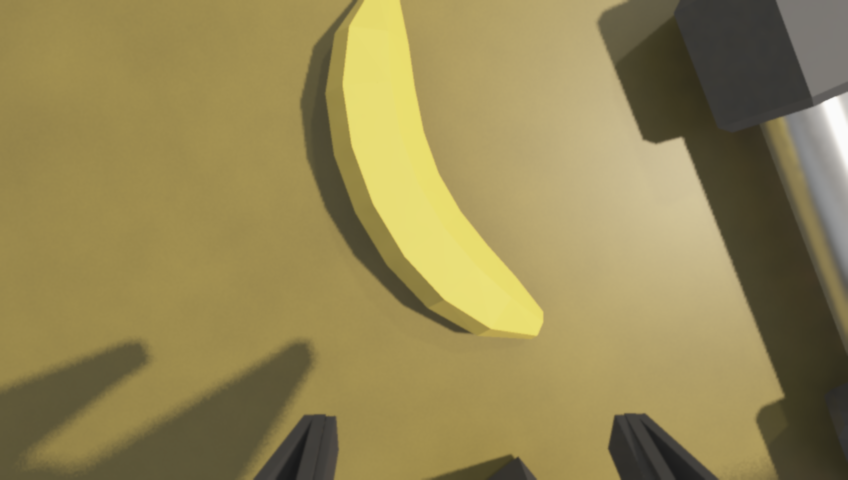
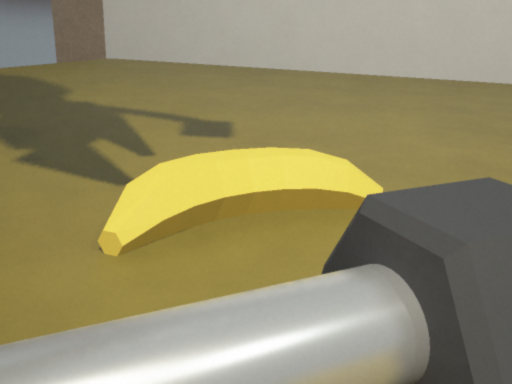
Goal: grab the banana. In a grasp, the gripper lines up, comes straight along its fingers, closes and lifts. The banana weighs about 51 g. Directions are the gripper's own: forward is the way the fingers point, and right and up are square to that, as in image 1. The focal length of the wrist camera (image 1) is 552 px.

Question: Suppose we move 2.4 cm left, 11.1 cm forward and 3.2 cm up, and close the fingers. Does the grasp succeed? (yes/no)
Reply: yes
